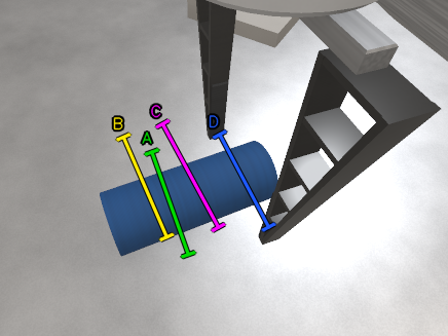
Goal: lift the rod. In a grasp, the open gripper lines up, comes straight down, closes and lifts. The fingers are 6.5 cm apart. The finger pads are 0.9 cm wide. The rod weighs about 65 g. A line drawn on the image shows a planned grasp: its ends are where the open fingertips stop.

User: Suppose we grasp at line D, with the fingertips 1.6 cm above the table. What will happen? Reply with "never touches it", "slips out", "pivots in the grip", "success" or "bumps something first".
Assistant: success
